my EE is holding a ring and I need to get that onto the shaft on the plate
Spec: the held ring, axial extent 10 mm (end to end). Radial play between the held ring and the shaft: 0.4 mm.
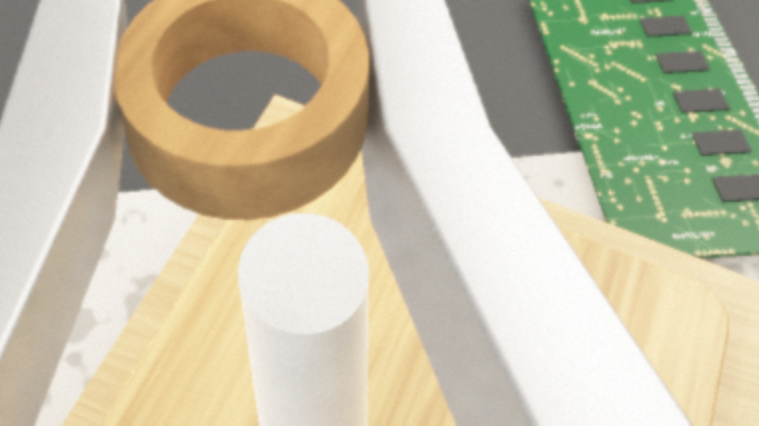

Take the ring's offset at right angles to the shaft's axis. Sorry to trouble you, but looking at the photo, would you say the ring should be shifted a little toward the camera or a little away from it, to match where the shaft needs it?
away
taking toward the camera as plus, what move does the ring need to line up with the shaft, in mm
-4 mm
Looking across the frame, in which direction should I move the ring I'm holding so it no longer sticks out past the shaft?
To the right.
